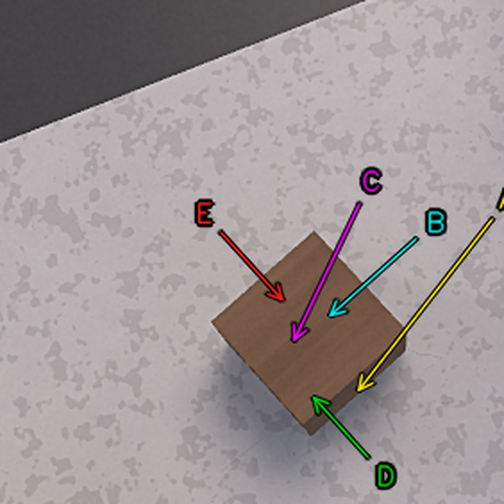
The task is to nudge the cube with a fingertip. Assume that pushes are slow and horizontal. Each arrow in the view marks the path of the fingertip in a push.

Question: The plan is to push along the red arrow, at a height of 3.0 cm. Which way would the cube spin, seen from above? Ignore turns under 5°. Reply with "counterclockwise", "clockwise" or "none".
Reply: none
